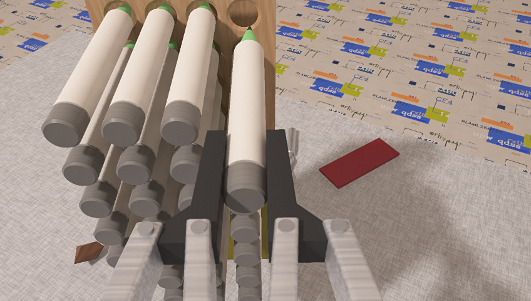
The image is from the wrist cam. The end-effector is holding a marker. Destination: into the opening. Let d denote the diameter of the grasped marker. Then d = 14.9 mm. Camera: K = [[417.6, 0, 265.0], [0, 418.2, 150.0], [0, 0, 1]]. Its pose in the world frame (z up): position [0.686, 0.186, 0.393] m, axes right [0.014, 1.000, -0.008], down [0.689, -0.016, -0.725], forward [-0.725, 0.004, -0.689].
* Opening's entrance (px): [243, 15]
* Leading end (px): [249, 27]
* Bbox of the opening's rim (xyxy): [229, 1, 258, 28]
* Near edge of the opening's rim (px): [244, 1]
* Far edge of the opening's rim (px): [243, 28]
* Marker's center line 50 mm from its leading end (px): [248, 79]
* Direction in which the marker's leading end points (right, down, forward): [-0.02, -0.69, 0.72]
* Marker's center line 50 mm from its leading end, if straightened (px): [248, 79]
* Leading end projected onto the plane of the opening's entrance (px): [249, 17]

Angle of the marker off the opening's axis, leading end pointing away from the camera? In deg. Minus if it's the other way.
0.0

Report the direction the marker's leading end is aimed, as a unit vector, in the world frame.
[-1.00, 0.00, 0.00]
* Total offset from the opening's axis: 3.6 mm
